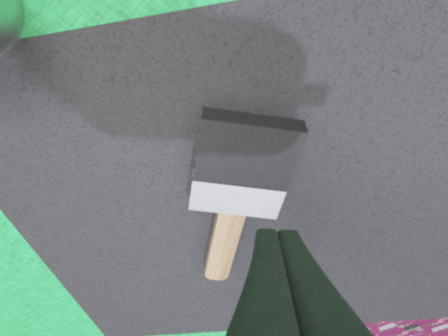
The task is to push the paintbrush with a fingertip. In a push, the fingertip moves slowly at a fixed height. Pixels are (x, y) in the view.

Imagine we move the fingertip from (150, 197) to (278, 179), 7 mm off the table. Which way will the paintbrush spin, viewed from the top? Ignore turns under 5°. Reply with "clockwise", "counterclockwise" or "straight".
clockwise
